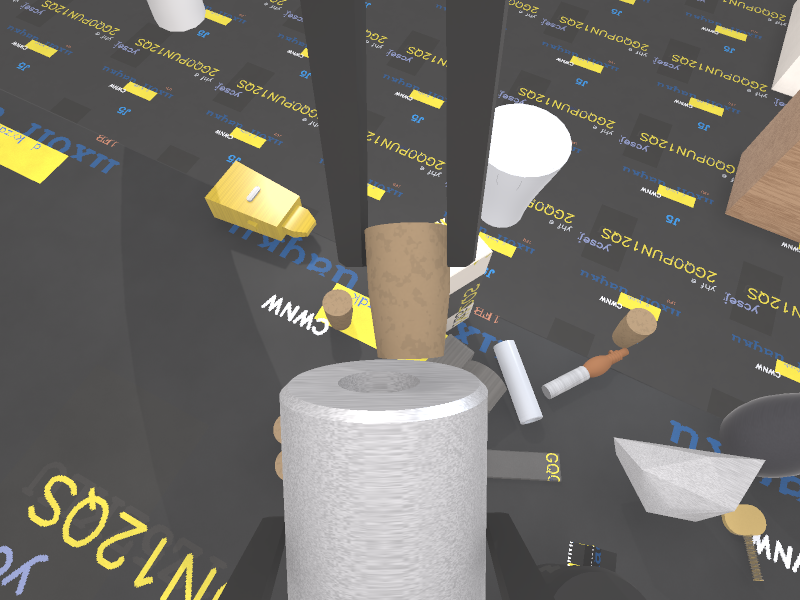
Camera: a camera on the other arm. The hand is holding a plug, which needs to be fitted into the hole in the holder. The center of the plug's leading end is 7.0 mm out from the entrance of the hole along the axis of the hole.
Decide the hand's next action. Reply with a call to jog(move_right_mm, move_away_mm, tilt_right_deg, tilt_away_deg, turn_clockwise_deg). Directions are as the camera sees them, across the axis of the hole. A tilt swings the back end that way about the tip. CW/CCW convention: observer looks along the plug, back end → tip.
jog(-8.0, 2.4, 1, -7, 0)
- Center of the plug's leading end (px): (410, 355)
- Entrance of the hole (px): (379, 381)
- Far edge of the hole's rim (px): (380, 371)
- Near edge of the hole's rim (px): (377, 393)
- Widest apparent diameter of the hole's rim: 82 px
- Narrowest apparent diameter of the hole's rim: 22 px
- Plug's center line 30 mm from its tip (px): (407, 234)
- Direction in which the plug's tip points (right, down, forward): [0.03, 1.00, 0.00]
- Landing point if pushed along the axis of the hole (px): (410, 383)
